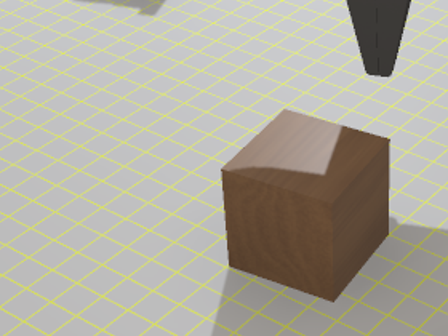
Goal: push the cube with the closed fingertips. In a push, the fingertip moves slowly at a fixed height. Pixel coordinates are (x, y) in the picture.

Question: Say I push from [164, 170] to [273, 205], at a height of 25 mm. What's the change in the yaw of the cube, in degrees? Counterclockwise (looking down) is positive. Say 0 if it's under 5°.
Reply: 22
